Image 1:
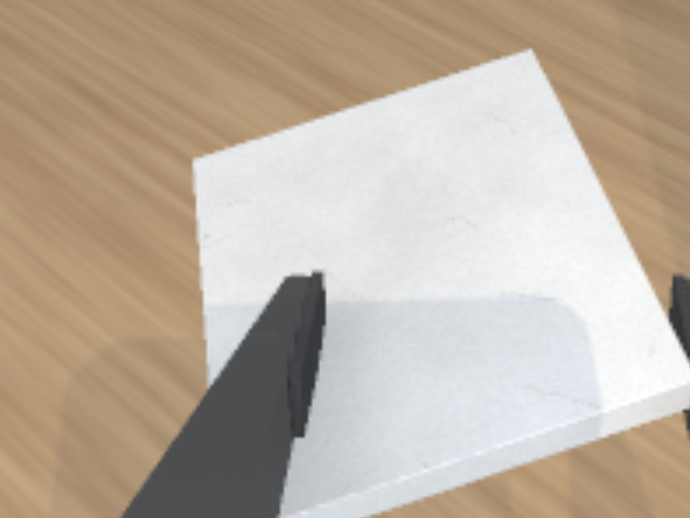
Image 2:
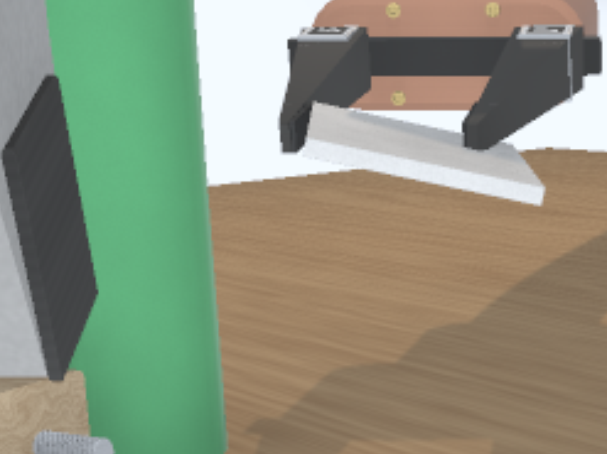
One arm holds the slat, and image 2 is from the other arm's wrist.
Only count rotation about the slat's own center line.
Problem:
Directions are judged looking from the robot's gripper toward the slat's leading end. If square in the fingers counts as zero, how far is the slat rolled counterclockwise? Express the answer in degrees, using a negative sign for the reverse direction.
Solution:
14

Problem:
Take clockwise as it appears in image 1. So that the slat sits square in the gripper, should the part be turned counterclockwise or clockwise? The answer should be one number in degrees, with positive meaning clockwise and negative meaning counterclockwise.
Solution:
14

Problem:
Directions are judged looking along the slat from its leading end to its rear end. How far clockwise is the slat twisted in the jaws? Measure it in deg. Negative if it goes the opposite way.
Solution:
14
